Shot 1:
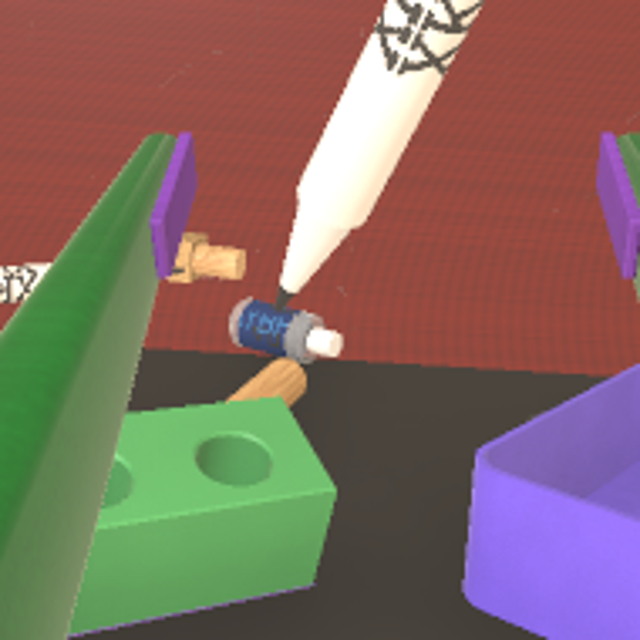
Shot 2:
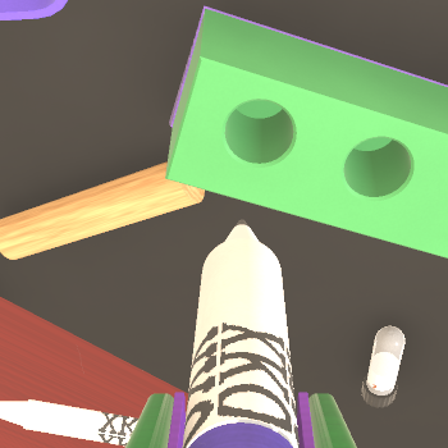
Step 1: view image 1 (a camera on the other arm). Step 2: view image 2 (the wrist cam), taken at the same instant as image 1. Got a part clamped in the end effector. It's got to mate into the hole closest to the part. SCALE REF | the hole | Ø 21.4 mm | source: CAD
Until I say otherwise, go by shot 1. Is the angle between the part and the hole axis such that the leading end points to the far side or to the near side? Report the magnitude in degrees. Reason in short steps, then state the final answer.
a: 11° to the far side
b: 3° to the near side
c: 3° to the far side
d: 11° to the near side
If it were straight, the part would be seen about 58° from end-on
It's seen about 47° from end-on
Its rear end leans 58 - 47 = 11° to the near side, so its leading end points to the far side
=> a
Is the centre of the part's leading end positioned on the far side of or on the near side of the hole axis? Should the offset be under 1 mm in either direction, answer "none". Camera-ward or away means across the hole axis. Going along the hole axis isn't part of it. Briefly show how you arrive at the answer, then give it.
Shot 1: leading end at (277, 309), hole at (234, 457)
Shot 2: leading end at (242, 222), hole at (259, 134)
Let g be the gap along the axis, d the offset away from shot 1's camera, and s the offset to the right in shot 1
s ≈ 2.7 mm
In shot 1 it looks 39.1 mm out along the axis: 0.78 g + 0.63 d = 39.1
In shot 2 it looks -4.5 mm across the axis (right is positive): -0.72 d - 0.7 s = -4.5
Solving: g = 47.2 mm, d = 3.6 mm
=> far side
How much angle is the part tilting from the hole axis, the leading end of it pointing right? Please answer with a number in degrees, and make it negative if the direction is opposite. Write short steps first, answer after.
Leading end at (277, 309)
50 mm back along its center line: (347, 172)
If it were straight, that would be at (314, 141)
The difference has a component of 38.1 px right
At about 4.08 px/mm, that's 38.1 / 4.08 = 9.3 mm
Its rear end leans asin(9.3 / 50) = 11° that way, so its leading end points left
=> -11
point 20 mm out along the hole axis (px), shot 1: (247, 399)
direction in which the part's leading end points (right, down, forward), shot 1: [-0.40, 0.74, 0.55]
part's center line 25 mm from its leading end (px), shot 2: (241, 254)
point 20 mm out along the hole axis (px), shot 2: (258, 168)
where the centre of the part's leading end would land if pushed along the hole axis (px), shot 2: (244, 136)
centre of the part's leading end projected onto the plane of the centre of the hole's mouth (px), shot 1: (246, 451)
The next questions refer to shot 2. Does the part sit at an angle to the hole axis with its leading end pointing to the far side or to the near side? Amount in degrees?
16° to the far side
